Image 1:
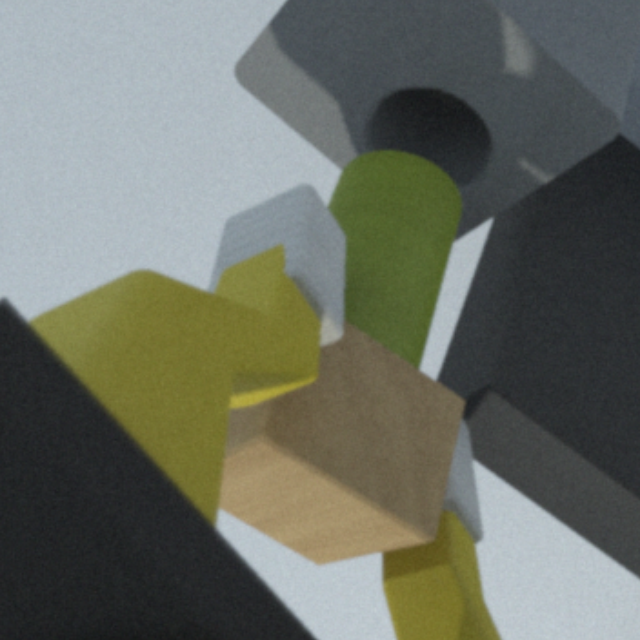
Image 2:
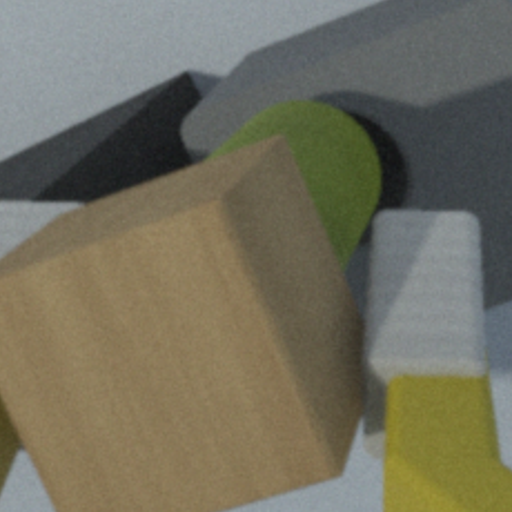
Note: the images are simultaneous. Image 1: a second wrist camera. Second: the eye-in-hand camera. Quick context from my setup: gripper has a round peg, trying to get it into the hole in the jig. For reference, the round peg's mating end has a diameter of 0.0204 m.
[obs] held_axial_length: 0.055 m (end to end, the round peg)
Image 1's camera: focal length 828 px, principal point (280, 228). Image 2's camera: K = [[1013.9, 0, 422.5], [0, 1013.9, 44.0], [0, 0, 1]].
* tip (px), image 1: (398, 197)
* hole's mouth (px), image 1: (427, 143)
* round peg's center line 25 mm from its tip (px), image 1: (357, 319)
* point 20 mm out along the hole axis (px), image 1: (390, 220)
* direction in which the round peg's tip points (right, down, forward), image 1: [0.32, -0.72, 0.61]
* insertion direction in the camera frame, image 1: [0.39, -0.64, 0.66]
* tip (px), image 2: (304, 175)
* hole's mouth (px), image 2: (334, 182)
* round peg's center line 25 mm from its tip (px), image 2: (250, 246)
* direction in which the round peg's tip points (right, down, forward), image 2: [0.12, -0.18, 0.98]
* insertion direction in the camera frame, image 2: [0.01, -0.17, 0.99]
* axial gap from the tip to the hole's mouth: 9.4 mm
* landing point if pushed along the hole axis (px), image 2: (312, 155)
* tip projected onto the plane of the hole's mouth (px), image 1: (415, 163)
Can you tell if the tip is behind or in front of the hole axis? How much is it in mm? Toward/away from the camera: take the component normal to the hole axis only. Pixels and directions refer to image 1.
5.0 mm behind
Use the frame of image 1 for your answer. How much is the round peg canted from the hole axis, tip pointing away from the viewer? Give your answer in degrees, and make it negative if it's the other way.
-3.9
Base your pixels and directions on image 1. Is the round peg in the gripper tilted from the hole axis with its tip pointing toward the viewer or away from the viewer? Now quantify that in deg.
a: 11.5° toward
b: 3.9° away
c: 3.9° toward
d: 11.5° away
c
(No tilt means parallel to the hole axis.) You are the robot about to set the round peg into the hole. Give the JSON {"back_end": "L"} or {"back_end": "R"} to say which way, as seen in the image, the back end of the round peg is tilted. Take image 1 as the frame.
{"back_end": "R"}
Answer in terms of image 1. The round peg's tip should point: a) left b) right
b
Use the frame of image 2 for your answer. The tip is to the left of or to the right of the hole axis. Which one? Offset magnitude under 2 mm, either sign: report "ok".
left
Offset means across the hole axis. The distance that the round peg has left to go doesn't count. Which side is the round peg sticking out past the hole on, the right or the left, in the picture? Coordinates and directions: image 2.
left
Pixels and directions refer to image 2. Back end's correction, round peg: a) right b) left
a
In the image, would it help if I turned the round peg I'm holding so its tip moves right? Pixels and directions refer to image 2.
No
